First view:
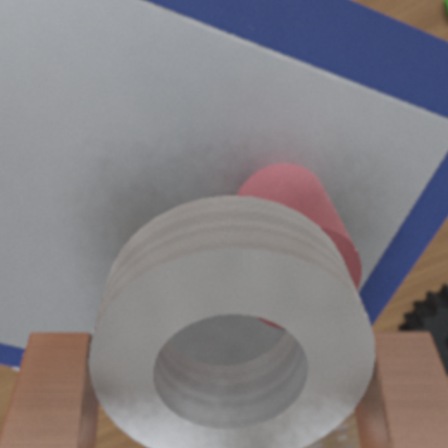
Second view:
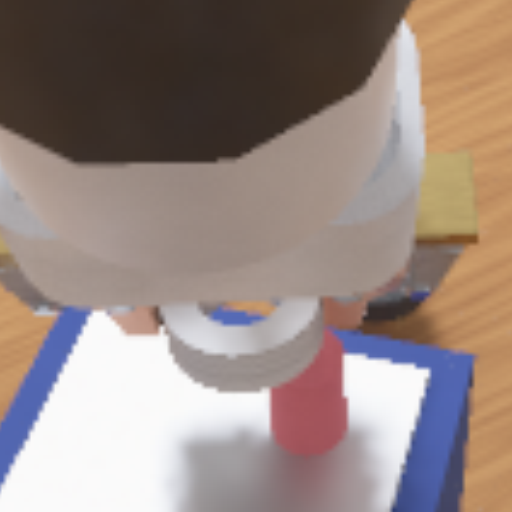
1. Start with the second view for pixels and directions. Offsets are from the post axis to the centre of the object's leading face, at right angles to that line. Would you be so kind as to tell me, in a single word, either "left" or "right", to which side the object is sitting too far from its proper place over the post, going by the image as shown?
left
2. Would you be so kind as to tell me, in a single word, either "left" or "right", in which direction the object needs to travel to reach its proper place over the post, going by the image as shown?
right
